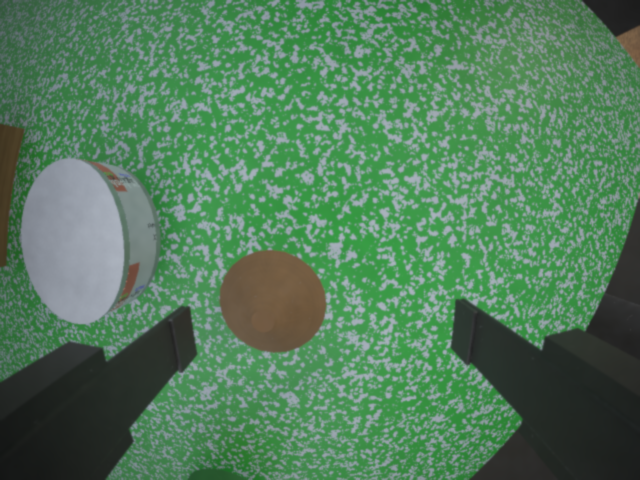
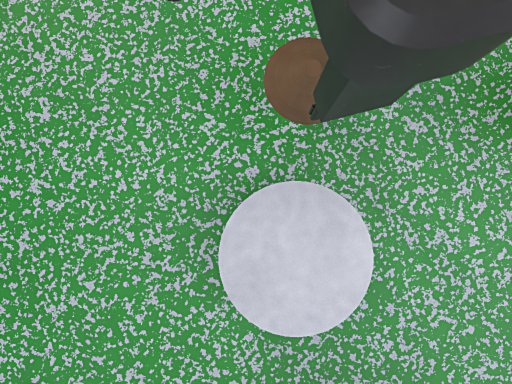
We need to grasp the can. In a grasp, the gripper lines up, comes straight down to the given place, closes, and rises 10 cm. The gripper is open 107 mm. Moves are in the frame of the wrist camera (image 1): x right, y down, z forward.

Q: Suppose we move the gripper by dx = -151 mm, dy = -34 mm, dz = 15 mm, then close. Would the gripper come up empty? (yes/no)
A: yes
